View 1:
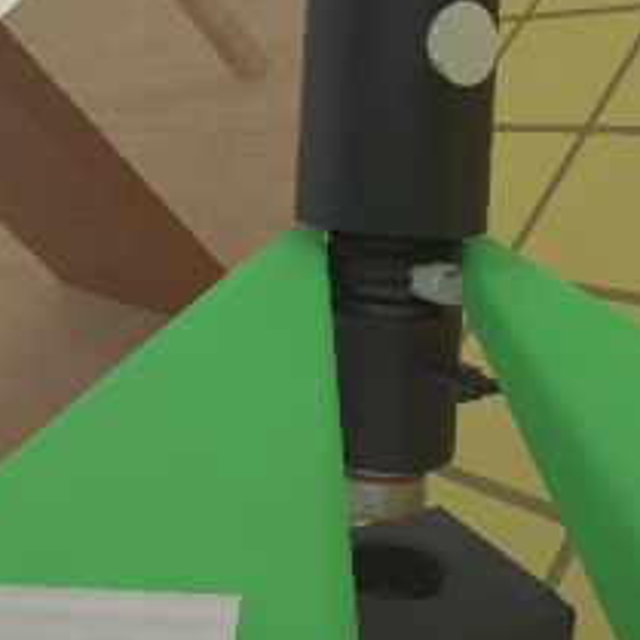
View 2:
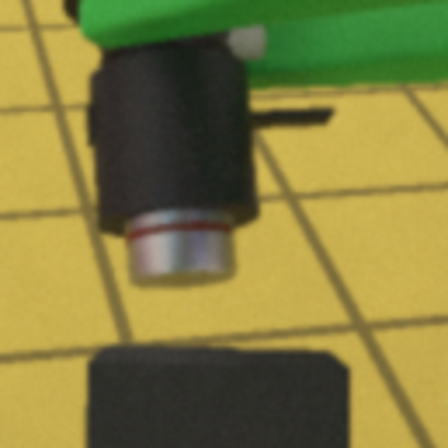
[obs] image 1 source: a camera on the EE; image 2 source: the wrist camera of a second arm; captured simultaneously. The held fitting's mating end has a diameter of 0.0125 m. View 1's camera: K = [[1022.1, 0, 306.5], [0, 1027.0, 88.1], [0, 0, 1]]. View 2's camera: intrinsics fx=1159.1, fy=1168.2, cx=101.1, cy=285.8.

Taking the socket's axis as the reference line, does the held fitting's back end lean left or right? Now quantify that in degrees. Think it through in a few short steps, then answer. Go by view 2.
Tip at (183, 280)
20 mm back along its center line: (170, 110)
If it were straight, that would be at (185, 107)
The difference has a component of 16.0 px left
At about 8.62 px/mm, that's 16.0 / 8.62 = 1.9 mm
Its back end leans asin(1.9 / 20) = 5° that way, so its tip points right
=> left, 5 deg

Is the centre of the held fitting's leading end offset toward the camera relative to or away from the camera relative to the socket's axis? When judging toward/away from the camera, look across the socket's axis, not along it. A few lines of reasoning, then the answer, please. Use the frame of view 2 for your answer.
View 2: tip at (183, 280), socket at (192, 354)
View 1: tip at (374, 501), socket at (393, 567)
Let g be the gap along the axis, d the offset away from view 2's camera, and s the offset to the right in view 2
s ≈ -1.2 mm
In view 2 it looks 8.3 mm out along the axis: 1.0 g - 0.05 d = 8.3
In view 1 it looks -2.8 mm across the axis (right is positive): 0.85 d + 0.53 s = -2.8
Solving: g = 8.2 mm, d = -2.5 mm
=> toward

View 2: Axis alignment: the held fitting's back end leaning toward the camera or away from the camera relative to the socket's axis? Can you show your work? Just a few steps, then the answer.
Tip at (183, 280)
20 mm back along its center line: (170, 110)
If it were straight, that would be at (185, 107)
The difference has a component of 2.5 px away from the camera
At about 2.22 px/mm, that's 2.5 / 2.22 = 1.1 mm
Its back end leans asin(1.1 / 20) = 3° that way, so its tip points toward the camera
=> away

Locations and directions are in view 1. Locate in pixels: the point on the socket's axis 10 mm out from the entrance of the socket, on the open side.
(398, 488)

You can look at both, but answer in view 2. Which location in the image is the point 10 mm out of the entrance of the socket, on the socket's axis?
(193, 267)

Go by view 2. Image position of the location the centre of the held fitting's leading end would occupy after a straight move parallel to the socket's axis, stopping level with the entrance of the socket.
(181, 352)

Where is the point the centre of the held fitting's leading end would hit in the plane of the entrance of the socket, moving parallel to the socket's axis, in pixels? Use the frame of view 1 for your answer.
(370, 565)

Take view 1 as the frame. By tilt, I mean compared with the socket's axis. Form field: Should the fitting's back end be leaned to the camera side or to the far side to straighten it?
The back end should be leaned 6° to the camera side.
